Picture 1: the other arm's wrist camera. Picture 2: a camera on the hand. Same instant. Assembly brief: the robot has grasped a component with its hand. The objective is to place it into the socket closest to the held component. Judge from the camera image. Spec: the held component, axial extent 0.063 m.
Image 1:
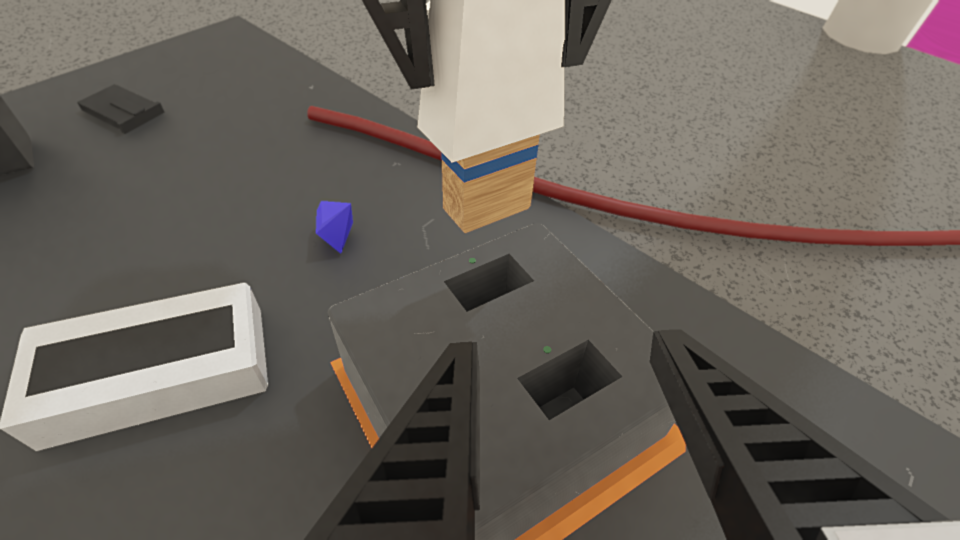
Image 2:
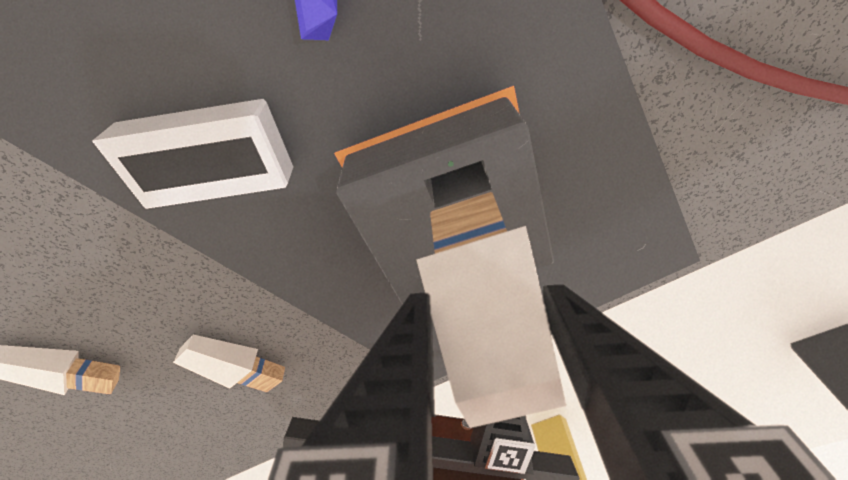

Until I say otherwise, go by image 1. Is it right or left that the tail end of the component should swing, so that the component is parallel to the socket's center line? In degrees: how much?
0 deg
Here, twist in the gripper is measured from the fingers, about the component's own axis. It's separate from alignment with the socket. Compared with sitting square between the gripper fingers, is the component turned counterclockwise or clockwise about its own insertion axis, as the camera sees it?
Counterclockwise
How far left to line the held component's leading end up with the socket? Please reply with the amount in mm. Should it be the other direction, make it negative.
-2
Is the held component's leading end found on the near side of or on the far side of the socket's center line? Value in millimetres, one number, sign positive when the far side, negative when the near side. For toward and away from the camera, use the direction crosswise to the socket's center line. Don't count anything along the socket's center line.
3
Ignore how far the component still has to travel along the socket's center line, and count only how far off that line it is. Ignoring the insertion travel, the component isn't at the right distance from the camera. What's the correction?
Bring it closer to the camera.
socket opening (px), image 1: (489, 281)
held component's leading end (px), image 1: (486, 209)
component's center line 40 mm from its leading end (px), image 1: (495, 54)
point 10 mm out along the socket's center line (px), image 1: (490, 256)
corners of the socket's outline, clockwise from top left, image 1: (443, 281), (509, 253), (534, 280), (466, 312)
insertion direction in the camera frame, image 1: [-0.03, 0.69, 0.72]
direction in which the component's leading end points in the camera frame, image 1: [-0.03, 0.69, 0.72]
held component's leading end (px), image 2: (465, 214)
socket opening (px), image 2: (458, 184)
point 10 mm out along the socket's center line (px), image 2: (461, 199)
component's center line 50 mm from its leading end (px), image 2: (497, 346)
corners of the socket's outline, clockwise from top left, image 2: (423, 180), (483, 159), (491, 189), (434, 208)
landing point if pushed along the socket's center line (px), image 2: (456, 177)
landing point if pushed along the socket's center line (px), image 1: (483, 273)
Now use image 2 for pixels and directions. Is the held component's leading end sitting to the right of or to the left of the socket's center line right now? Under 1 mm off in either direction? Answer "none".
none
